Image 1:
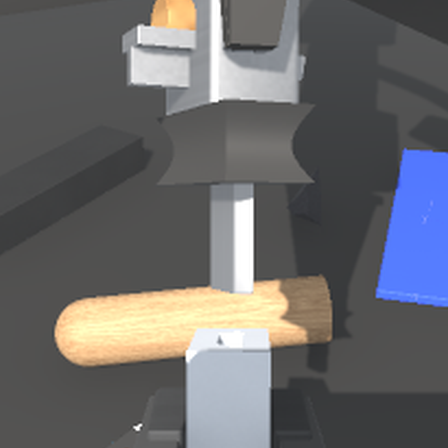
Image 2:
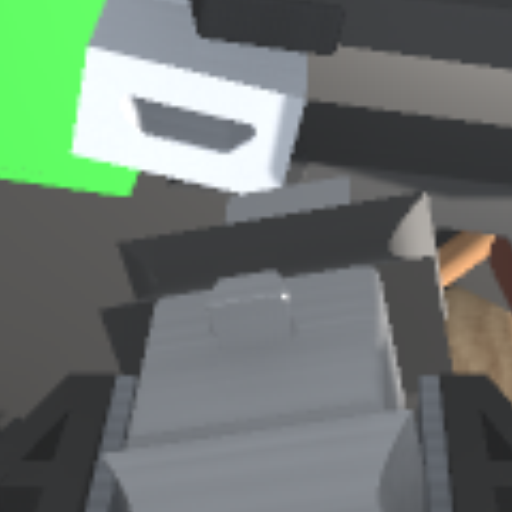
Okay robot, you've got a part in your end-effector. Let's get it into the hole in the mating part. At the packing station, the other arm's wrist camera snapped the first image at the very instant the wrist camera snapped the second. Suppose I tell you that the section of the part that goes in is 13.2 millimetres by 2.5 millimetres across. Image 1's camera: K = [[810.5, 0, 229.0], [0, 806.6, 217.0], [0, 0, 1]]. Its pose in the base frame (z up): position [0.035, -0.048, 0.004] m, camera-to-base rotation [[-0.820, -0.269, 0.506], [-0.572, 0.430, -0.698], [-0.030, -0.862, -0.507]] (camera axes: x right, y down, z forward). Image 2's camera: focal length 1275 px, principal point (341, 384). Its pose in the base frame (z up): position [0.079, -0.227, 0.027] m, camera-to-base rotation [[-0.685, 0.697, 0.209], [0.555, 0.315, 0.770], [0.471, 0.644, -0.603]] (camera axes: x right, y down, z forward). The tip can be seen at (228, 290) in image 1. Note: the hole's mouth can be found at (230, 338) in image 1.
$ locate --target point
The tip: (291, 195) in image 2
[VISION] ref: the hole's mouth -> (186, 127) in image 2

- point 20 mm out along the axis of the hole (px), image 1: (231, 223)
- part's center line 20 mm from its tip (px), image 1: (229, 164)
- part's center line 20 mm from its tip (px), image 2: (284, 298)
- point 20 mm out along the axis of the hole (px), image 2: (167, 217)
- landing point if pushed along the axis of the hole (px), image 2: (293, 153)
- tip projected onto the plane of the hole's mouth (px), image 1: (228, 351)

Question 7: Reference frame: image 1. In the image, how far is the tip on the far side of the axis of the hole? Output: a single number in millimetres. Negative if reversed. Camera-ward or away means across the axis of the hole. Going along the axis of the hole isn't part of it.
-12

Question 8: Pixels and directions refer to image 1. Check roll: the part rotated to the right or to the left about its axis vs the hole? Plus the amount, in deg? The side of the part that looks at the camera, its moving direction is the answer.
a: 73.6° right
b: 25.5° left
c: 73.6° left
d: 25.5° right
d

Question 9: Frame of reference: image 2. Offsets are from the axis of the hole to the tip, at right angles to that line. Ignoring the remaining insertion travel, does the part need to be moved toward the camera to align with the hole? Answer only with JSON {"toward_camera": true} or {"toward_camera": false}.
{"toward_camera": true}

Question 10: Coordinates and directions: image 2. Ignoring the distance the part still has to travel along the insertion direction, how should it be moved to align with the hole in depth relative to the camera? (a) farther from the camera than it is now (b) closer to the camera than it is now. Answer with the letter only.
b
